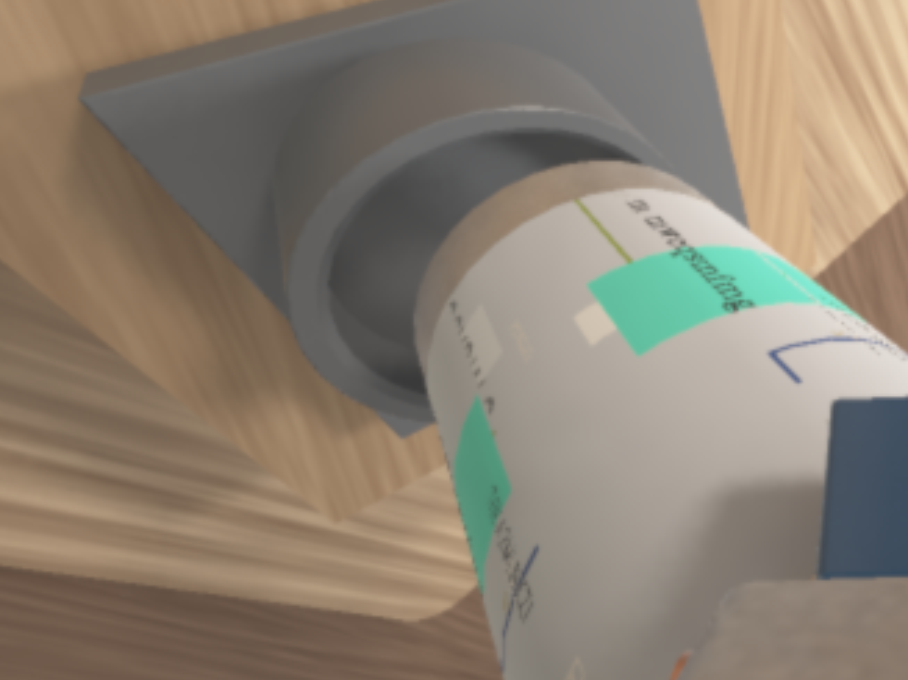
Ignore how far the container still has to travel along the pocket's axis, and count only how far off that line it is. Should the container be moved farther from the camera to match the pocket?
Yes

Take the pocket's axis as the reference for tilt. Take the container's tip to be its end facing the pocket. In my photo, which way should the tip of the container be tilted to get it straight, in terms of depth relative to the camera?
Toward the camera

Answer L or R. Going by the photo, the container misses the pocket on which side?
R

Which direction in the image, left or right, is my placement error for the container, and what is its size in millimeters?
Right, 9.5 mm

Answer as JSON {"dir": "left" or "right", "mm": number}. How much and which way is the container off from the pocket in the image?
{"dir": "right", "mm": 9.5}
